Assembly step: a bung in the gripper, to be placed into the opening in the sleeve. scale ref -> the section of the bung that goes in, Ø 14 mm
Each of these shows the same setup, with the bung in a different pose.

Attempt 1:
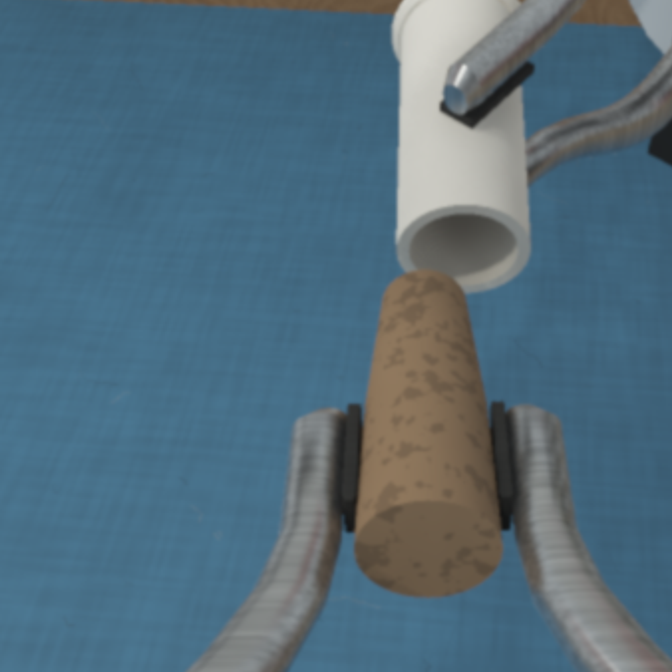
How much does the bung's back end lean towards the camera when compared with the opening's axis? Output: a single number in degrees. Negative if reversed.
+16
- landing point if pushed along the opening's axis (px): (424, 235)
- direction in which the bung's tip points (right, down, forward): [0.00, -0.69, 0.72]
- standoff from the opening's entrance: 11.6 mm

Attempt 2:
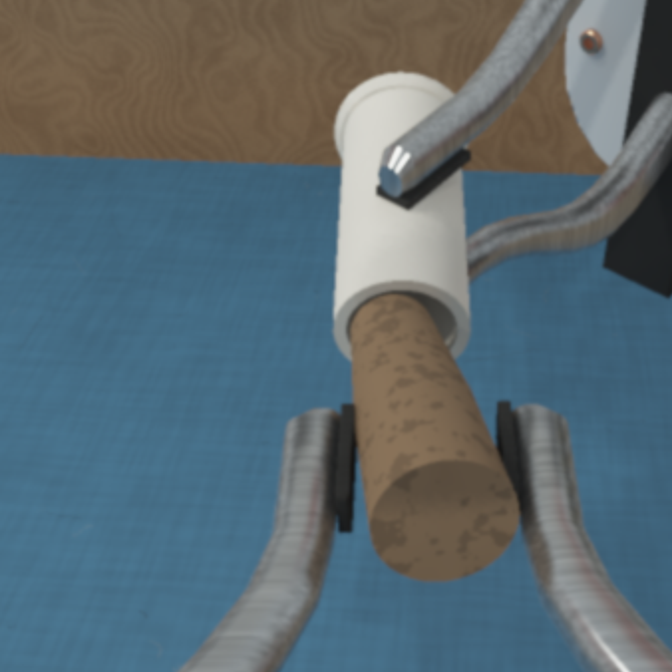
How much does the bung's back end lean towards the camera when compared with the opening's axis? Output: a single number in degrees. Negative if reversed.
+19
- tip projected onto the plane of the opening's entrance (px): (392, 321)
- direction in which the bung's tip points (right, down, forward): [-0.14, -0.54, 0.83]
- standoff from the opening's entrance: 2.0 mm

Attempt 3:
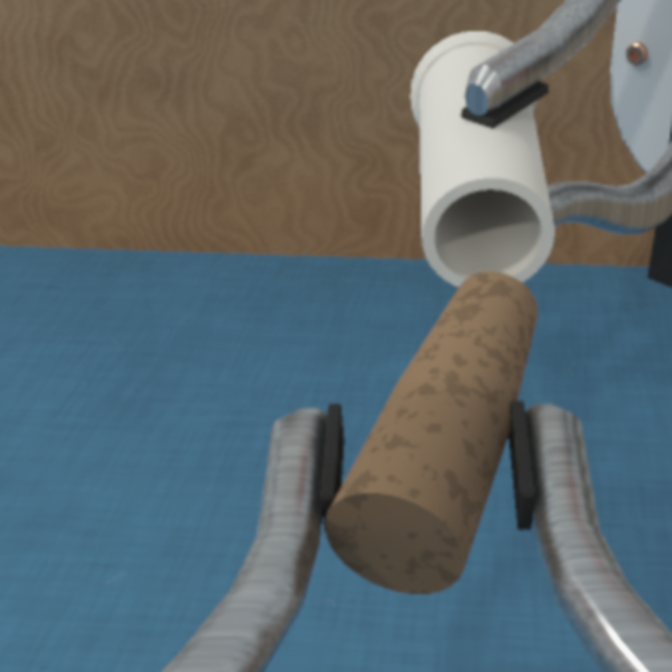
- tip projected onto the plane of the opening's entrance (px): (489, 238)
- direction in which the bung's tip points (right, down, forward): [0.30, -0.67, 0.68]
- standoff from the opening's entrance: 15.9 mm

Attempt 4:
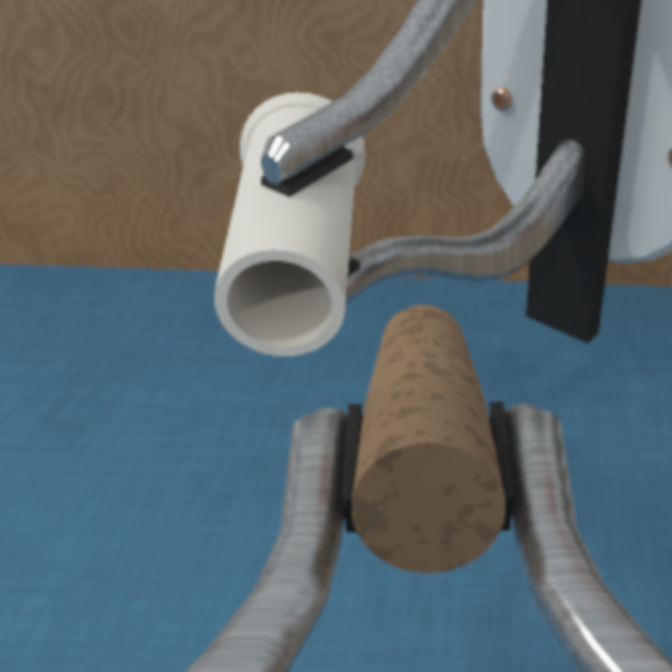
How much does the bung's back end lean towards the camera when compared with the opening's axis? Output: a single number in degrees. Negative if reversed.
+15
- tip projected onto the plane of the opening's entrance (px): (422, 292)
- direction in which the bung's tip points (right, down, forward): [0.00, -0.48, 0.88]
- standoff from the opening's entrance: 11.5 mm
